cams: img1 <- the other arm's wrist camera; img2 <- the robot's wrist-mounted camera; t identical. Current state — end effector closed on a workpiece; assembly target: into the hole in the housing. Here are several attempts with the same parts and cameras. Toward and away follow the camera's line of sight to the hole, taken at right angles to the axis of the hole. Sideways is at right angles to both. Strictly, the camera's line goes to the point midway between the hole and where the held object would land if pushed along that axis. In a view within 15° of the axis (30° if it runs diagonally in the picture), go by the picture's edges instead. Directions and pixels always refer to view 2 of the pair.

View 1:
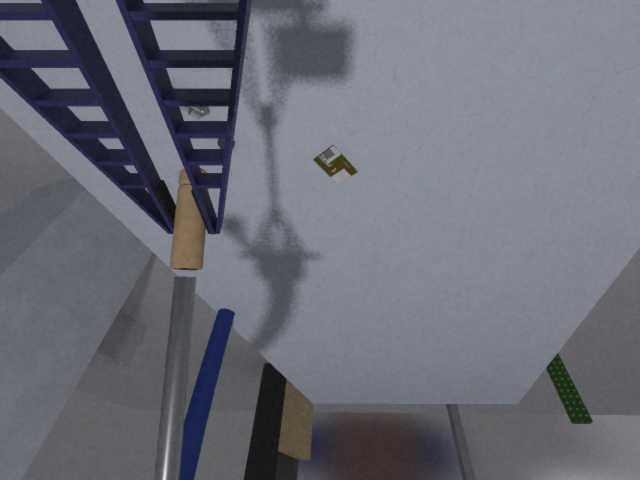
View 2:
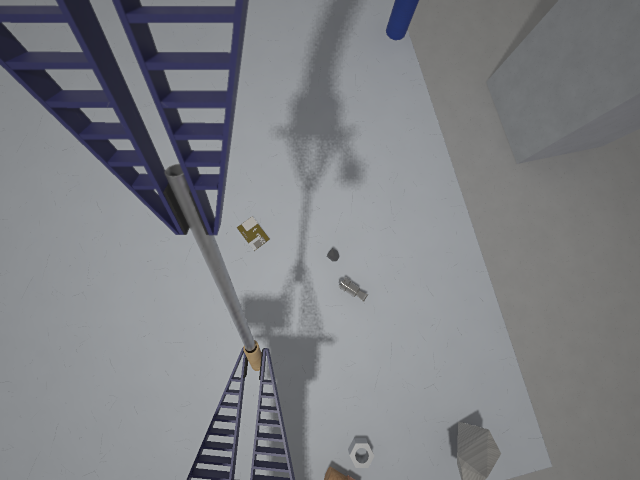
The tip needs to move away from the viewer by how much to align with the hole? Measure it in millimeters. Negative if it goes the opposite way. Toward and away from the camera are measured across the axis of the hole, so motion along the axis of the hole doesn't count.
0.0

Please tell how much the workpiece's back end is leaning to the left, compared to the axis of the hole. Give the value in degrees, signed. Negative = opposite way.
0
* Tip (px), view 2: [250, 345]
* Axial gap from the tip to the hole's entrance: 3.0 mm

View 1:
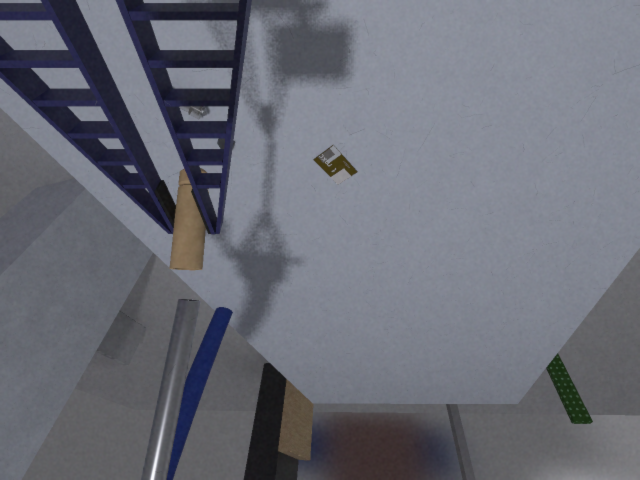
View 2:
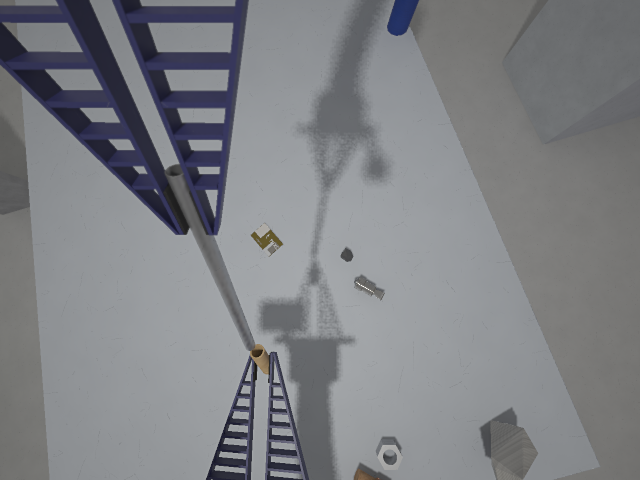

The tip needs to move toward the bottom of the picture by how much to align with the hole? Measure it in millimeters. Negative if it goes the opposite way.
0.2

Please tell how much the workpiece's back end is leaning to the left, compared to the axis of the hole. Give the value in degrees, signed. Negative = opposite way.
-7
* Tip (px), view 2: [250, 345]
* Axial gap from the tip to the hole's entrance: 11.2 mm
